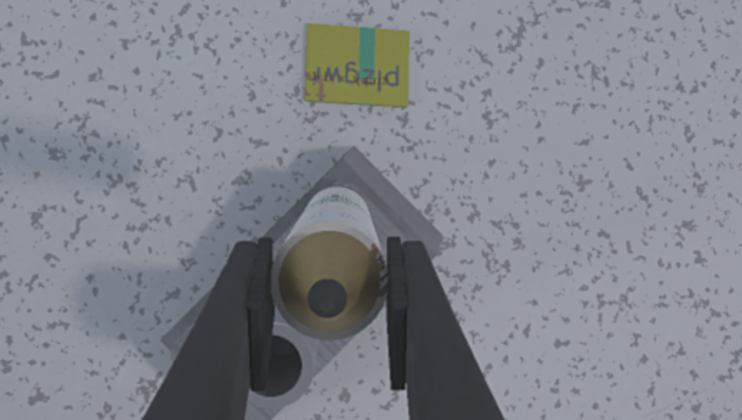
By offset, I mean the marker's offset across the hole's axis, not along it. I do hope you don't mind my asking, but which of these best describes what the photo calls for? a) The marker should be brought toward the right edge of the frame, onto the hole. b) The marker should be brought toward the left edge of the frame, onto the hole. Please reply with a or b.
b
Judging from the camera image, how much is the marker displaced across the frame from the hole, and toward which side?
15.1 mm toward the right
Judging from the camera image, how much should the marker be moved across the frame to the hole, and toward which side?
15.1 mm toward the left
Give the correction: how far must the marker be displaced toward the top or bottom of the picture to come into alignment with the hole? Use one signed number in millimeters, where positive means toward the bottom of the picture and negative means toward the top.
+34.6 mm
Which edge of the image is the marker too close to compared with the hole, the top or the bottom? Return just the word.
top
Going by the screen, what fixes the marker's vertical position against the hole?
Bring it lower
